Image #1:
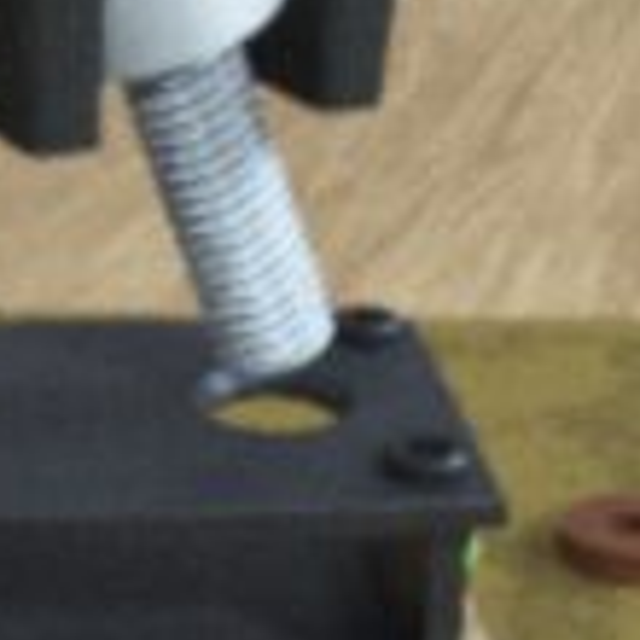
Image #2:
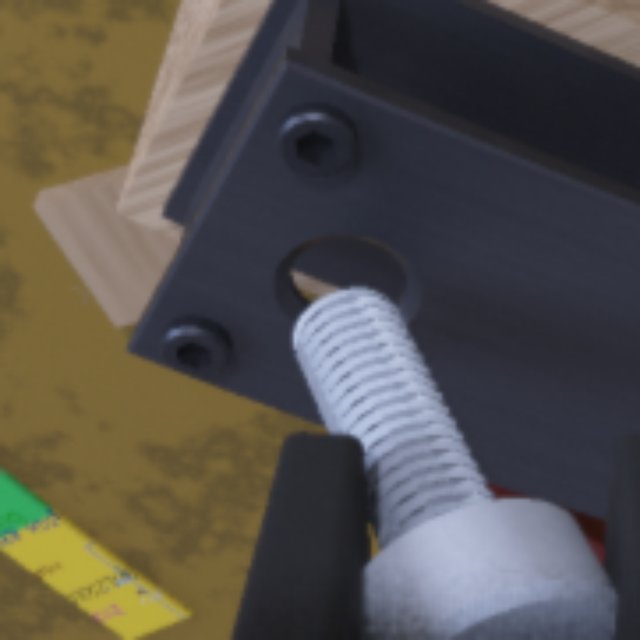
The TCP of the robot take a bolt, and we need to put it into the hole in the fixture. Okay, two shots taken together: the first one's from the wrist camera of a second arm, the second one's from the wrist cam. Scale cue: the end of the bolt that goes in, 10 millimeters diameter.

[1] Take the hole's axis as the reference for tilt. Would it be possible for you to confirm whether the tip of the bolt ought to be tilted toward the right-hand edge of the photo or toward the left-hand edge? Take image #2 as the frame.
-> It ought to be tilted toward the right-hand edge.
